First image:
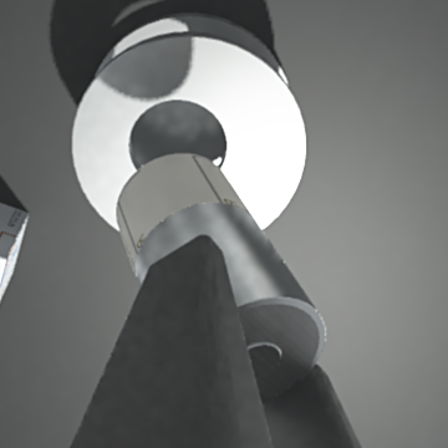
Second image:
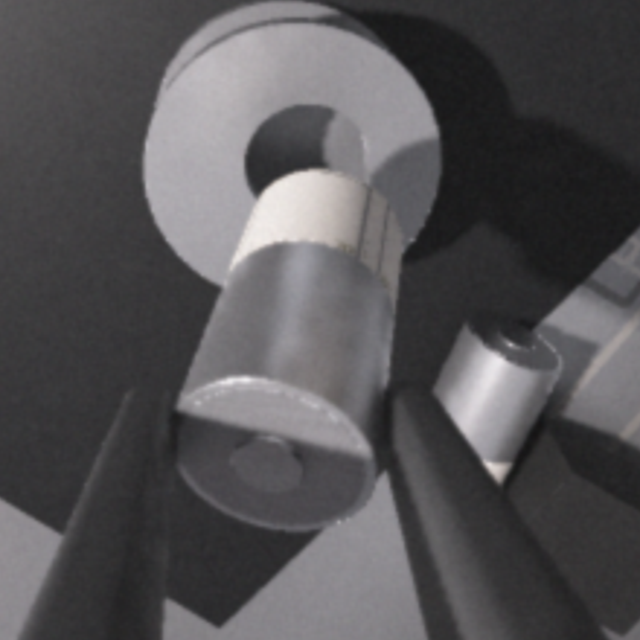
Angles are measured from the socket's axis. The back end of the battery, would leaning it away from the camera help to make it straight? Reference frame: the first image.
No
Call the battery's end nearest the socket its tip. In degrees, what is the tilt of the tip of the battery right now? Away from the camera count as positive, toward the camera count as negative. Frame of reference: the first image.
-5°
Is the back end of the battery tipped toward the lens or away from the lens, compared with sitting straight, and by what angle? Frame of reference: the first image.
Away from the lens, 5°
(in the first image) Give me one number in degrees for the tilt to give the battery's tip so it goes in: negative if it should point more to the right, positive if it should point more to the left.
-17°
